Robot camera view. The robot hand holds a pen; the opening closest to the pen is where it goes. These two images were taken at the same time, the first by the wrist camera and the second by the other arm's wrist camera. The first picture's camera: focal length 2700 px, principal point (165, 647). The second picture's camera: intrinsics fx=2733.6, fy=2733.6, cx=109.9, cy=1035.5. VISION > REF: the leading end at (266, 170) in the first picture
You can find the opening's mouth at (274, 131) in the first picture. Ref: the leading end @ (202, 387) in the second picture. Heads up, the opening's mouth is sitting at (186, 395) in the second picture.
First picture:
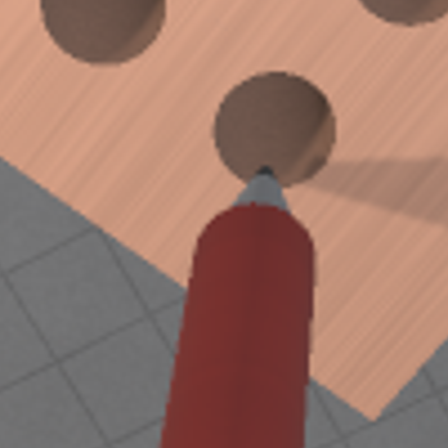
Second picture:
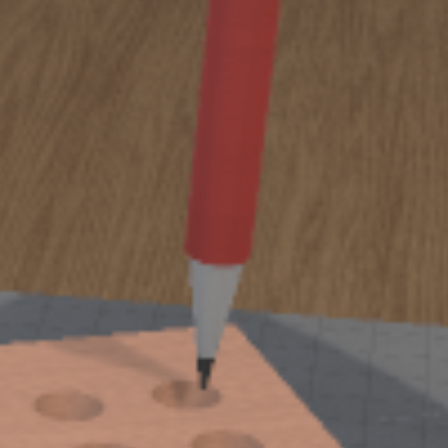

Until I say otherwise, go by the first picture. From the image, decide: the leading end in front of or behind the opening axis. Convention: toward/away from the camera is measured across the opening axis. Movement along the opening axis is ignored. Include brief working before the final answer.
The first picture: leading end at (266, 170), opening at (274, 131)
The second picture: leading end at (202, 387), opening at (186, 395)
Let g be the gap along the axis, d the offset away from the first picture's camera, and s the offset to the right in the first picture
s ≈ -0.7 mm
In the first picture it looks 2.3 mm out along the axis: 0.34 g + 0.94 d + 0.01 s = 2.3
In the second picture it looks 0.9 mm out along the axis: 0.92 g + 0.35 d + 0.18 s = 0.9
Solving: g = 0.2 mm, d = 2.4 mm
Final answer: Behind
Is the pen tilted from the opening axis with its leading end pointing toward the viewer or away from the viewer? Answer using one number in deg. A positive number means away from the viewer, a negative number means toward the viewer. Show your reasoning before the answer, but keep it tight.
If it were straight, the pen would be seen about 21° from end-on
It's seen about 19° from end-on
Its tail end leans 21 - 19 = 2° toward the viewer, so its leading end points away from the viewer
Final answer: 2
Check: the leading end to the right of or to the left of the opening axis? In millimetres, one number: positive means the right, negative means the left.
-0.7
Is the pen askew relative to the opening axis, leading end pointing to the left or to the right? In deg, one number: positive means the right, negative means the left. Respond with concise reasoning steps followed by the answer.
Leading end at (266, 170)
30 mm back along its center line: (242, 363)
If it were straight, that would be at (280, 376)
The difference has a component of 37.5 px to the left
At about 19.2 px/mm, that's 37.5 / 19.2 = 2.0 mm
Its tail end leans asin(2.0 / 30) = 4° that way, so its leading end points to the right
Final answer: 4
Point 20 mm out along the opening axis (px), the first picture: (285, 257)
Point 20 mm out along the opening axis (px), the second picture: (196, 211)
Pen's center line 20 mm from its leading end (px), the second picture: (222, 209)
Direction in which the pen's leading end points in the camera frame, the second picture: [-0.08, 0.76, 0.64]
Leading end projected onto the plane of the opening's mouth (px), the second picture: (202, 389)
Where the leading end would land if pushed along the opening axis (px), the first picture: (266, 169)
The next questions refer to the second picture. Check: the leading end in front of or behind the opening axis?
Behind
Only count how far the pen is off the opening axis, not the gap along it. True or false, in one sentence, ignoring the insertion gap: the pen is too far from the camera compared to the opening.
True, it is too far from the camera.
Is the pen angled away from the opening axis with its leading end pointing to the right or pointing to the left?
Left
